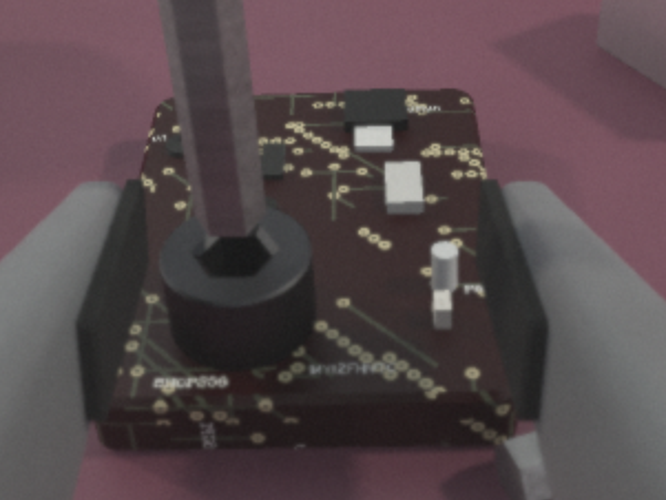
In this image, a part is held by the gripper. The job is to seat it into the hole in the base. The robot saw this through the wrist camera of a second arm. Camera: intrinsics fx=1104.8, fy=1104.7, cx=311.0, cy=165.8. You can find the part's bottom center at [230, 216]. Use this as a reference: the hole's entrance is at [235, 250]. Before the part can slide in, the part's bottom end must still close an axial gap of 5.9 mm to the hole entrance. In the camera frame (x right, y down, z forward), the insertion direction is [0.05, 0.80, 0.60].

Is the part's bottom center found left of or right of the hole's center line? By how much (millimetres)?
0 mm
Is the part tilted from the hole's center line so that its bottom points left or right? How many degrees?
Right, 1°
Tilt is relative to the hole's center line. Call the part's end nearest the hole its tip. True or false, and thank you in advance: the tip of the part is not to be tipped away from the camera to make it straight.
True
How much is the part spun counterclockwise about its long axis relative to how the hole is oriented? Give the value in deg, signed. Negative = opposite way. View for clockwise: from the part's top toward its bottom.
0
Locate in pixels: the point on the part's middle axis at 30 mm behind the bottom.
[204, 31]
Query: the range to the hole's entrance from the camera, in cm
14.9 cm
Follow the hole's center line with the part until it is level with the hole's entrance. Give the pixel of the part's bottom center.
[235, 251]
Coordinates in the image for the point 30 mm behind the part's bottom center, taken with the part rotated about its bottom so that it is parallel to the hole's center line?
[205, 15]
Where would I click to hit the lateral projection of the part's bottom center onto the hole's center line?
[231, 216]
